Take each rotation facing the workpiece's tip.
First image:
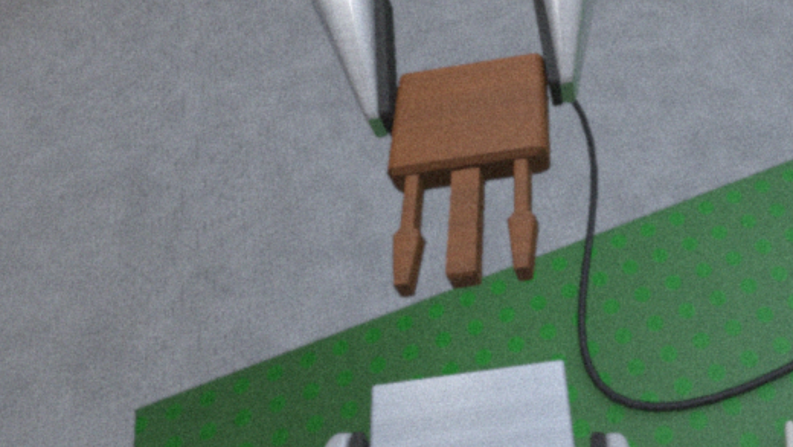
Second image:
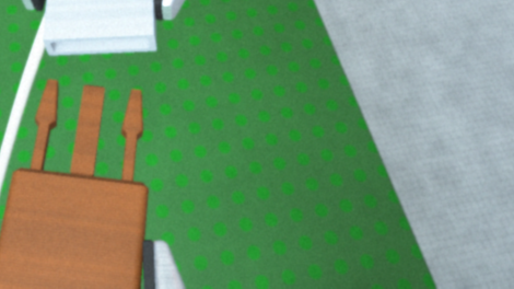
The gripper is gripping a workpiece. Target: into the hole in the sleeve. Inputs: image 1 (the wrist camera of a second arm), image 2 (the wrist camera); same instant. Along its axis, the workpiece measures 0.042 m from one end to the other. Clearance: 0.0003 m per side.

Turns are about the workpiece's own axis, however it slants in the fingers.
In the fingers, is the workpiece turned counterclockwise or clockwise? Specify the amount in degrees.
5 degrees counterclockwise

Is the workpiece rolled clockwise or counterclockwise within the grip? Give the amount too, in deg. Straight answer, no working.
5 degrees counterclockwise
